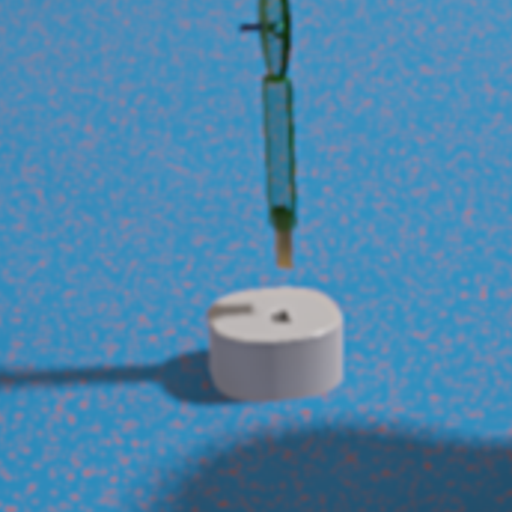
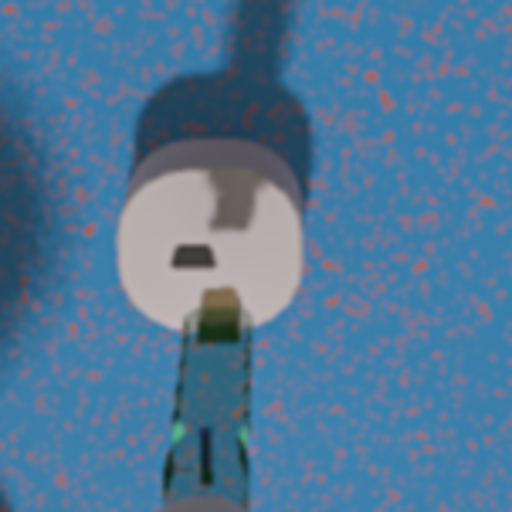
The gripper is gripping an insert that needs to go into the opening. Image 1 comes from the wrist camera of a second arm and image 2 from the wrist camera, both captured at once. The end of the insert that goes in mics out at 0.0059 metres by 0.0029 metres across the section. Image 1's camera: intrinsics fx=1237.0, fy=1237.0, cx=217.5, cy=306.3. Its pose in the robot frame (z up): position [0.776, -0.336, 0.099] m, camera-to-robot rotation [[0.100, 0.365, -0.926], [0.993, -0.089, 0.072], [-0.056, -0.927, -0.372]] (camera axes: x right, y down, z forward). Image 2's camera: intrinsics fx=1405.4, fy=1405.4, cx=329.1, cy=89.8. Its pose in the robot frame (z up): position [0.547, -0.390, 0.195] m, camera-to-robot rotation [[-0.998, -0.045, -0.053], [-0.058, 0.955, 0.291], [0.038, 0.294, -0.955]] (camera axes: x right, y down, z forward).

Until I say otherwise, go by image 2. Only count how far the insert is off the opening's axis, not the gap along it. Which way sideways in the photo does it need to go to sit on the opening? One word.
left
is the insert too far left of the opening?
no
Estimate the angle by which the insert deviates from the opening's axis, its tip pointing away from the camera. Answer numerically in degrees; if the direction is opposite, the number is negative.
0
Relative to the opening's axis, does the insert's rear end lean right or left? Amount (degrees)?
0 degrees
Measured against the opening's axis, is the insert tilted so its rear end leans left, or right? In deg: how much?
0 degrees
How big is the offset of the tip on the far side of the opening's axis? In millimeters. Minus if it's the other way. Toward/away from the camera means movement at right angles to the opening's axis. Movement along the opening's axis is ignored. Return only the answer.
1.6
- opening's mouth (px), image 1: (279, 316)
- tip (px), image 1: (284, 265)
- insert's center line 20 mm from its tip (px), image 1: (280, 166)
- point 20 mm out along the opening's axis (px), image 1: (275, 218)
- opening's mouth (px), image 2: (193, 256)
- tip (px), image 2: (220, 296)
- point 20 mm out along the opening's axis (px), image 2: (185, 318)
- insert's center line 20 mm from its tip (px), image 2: (215, 365)
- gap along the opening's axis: 8.9 mm
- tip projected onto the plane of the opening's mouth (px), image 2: (222, 269)
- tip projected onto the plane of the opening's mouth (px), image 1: (285, 307)
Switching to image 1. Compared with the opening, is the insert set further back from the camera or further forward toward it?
Further back
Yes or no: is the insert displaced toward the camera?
No
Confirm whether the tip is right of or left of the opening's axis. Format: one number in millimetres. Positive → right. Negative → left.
1.3
